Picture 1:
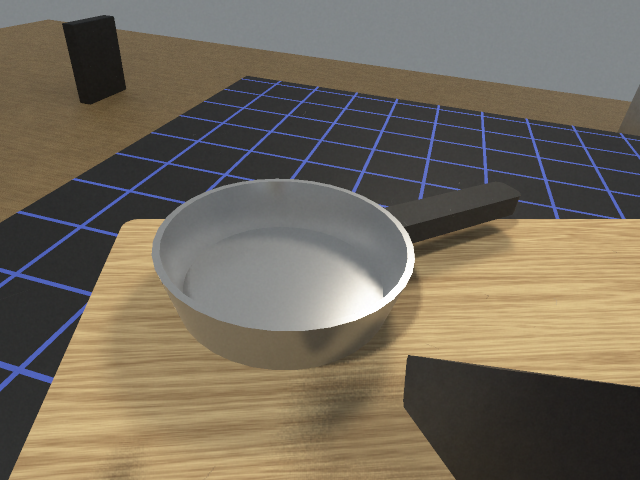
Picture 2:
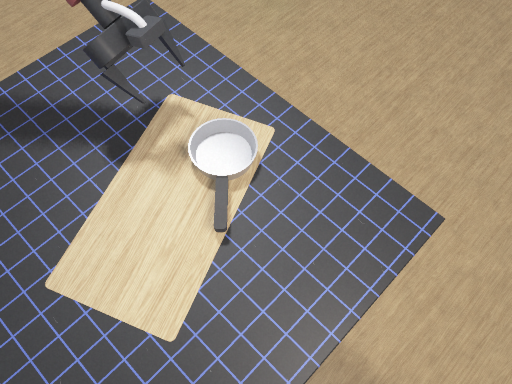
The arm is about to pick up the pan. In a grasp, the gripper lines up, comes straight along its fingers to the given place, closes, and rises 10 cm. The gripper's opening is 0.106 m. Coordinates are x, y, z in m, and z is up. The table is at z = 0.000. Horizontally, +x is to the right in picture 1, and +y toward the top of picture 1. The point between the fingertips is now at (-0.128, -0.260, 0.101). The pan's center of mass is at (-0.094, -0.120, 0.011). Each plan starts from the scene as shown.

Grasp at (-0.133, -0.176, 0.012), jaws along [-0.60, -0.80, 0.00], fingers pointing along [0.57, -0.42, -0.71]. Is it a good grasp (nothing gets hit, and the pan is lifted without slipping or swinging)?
No.

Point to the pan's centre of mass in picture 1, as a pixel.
(300, 266)

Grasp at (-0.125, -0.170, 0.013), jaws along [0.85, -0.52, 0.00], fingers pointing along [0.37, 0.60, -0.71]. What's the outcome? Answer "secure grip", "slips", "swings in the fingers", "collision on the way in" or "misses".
slips

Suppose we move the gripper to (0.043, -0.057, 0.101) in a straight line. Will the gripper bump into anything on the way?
No.

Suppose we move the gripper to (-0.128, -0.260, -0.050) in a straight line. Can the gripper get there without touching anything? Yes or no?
No

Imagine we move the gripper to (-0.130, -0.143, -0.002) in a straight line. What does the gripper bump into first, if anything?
The pan
